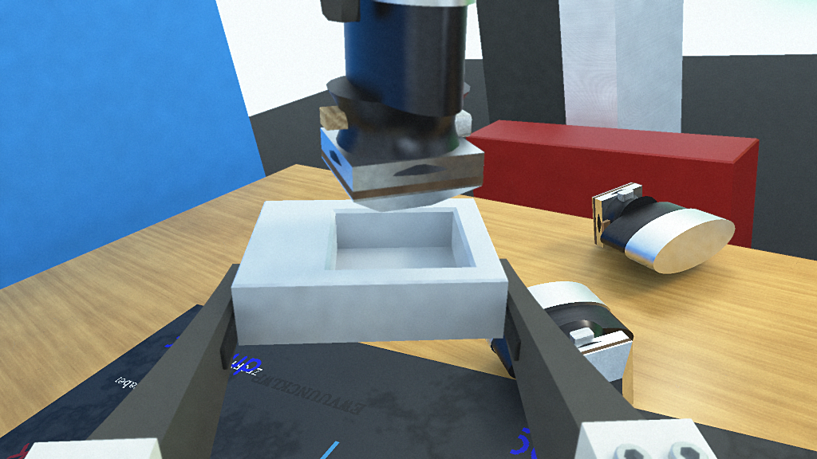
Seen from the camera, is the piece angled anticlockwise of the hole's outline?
Yes

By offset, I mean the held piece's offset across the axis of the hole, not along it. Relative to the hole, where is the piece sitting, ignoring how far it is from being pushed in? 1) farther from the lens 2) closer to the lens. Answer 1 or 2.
2

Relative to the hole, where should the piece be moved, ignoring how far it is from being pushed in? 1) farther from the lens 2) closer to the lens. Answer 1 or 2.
1
